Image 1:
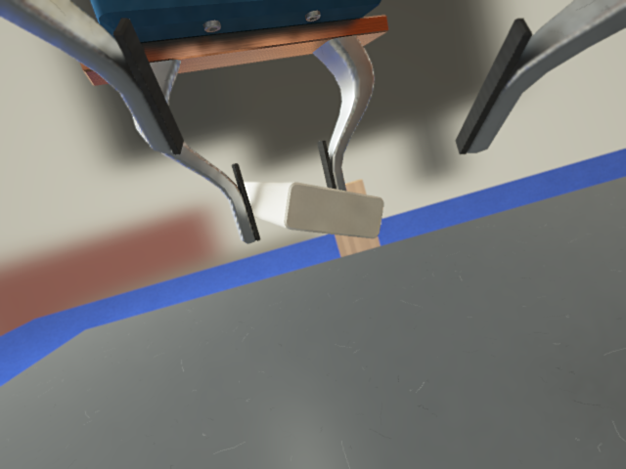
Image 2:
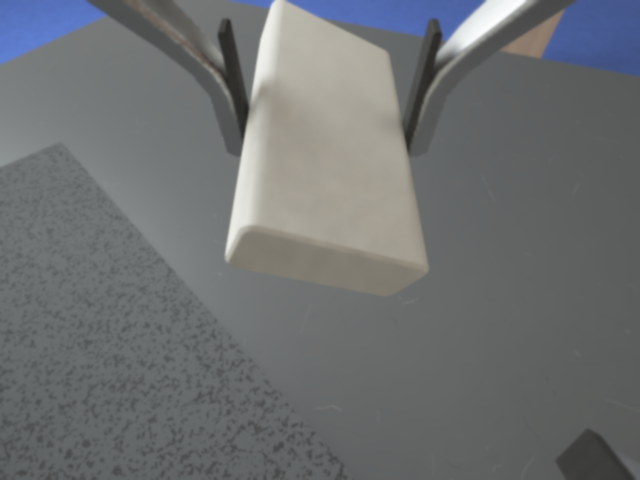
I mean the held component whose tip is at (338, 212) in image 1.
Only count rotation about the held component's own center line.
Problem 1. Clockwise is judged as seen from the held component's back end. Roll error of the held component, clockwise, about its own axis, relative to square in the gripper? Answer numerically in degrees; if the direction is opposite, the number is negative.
-25
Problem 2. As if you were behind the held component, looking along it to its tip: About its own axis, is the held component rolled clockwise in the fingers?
No
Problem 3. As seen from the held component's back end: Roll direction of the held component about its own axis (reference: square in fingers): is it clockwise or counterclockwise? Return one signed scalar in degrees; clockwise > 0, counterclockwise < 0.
-25
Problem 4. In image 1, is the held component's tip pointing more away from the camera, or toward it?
Toward
